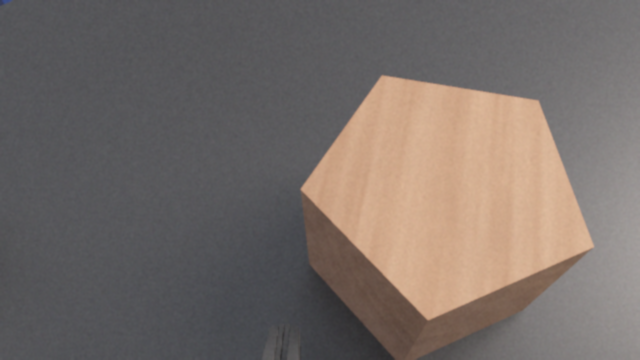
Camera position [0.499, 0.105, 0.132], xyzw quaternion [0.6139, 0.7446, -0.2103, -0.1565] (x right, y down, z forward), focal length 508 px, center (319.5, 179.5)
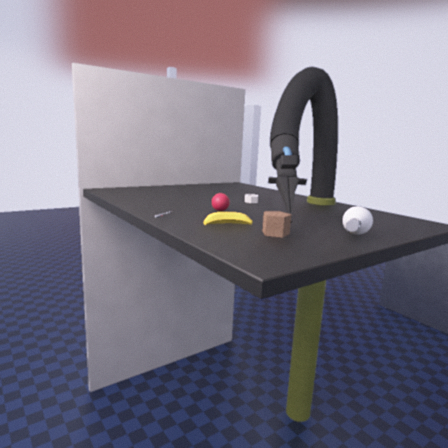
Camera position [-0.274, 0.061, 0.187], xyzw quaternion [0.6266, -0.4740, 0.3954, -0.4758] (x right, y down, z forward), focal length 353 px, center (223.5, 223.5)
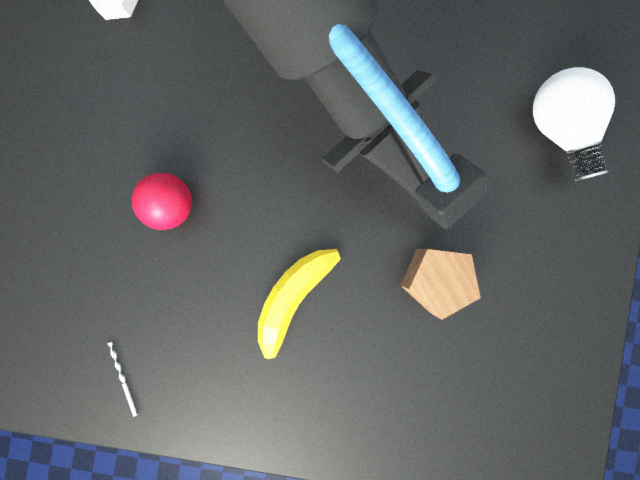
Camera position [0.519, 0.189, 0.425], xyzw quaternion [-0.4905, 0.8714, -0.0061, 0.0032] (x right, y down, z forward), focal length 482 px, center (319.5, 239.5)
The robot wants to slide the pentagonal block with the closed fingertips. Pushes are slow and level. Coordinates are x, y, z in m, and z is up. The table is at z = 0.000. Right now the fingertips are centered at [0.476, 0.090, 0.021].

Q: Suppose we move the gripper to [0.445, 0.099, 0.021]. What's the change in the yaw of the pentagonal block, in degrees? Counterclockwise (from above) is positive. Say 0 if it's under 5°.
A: -18
